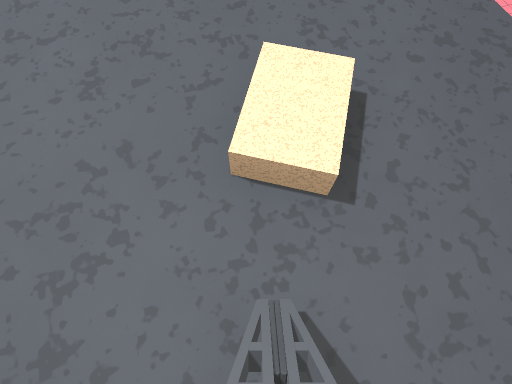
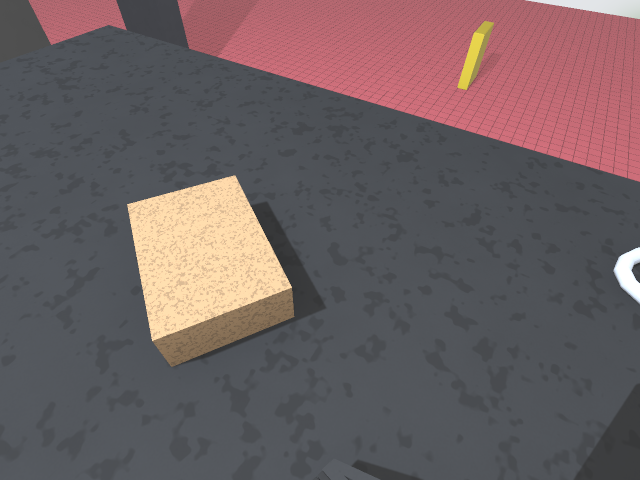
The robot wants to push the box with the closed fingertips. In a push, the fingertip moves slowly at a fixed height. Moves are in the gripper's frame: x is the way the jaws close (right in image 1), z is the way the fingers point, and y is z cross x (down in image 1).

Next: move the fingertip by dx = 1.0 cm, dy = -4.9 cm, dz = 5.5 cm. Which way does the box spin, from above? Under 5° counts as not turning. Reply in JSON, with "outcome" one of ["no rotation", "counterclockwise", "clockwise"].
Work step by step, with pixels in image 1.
The push goes from (273, 307) to (289, 160).
In image 1, it goes mostly up.
The center of mass is at (294, 115).
The push's line passes through the center of mass.
Pushing up, through the center of mass, slides it with almost no turn.
Answer: {"outcome": "no rotation"}
